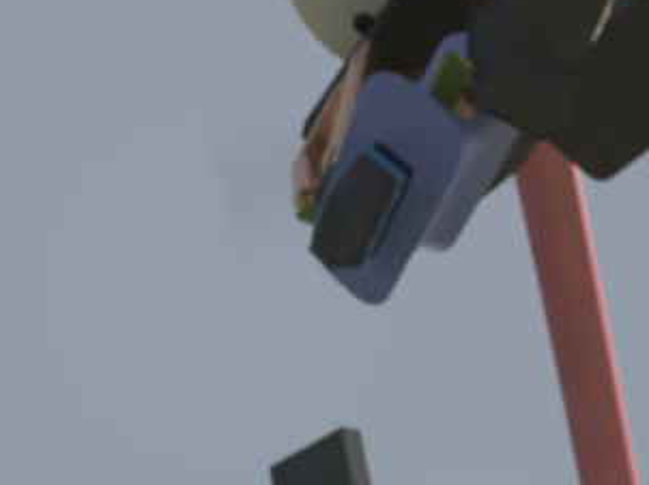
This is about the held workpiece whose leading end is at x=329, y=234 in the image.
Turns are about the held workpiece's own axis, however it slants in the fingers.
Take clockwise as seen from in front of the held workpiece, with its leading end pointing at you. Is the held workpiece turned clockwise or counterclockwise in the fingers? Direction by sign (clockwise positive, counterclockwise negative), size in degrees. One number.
-14
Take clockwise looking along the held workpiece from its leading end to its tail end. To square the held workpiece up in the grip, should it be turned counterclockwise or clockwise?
clockwise
